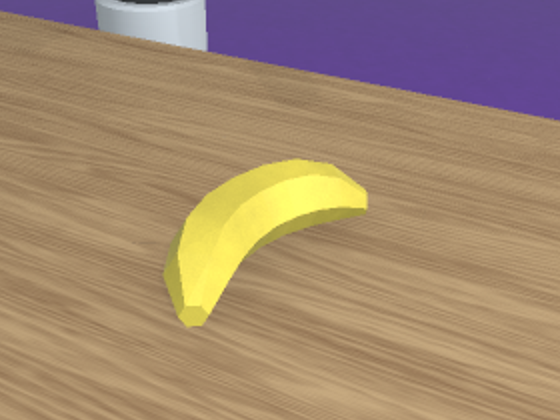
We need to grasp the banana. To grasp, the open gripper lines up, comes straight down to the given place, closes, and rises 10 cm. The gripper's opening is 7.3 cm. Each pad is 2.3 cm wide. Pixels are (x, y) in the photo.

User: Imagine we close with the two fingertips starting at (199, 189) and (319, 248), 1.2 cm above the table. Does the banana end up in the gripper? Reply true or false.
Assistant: true
